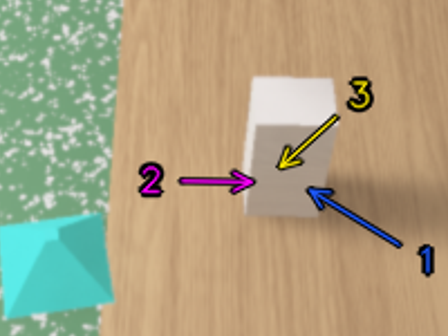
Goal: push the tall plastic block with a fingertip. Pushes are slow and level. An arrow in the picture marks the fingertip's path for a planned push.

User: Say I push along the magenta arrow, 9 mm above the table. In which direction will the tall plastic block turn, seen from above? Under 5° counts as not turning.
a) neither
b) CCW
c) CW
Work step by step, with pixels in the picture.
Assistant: The push goes from (181, 181) to (251, 182).
In the picture, it goes mostly right.
The center of mass is at (286, 149). Projected to the push's height, it's at (281, 181).
The push's line passes through the center of mass.
Pushing right, through the center of mass, slides it with almost no turn.
Answer: a
